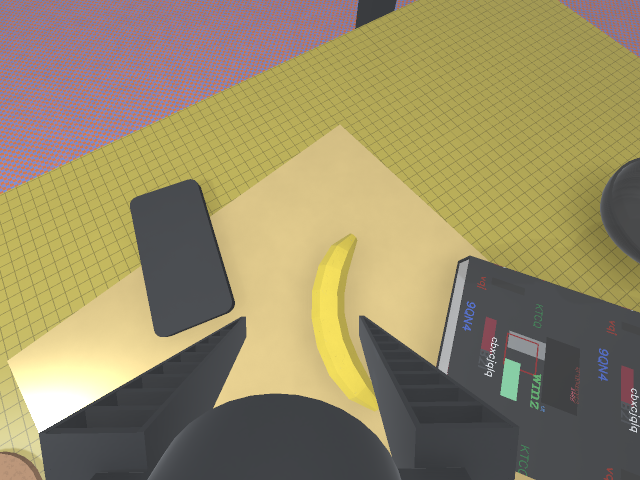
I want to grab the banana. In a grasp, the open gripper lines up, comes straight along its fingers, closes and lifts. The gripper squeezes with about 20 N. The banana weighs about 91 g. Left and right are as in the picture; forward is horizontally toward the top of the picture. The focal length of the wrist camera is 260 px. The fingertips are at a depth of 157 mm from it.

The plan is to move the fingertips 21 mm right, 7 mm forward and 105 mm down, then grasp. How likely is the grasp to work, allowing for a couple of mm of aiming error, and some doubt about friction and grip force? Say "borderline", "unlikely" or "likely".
likely

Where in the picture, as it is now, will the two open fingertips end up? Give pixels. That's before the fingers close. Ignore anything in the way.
[295, 318] and [364, 318]

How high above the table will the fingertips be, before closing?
11 mm
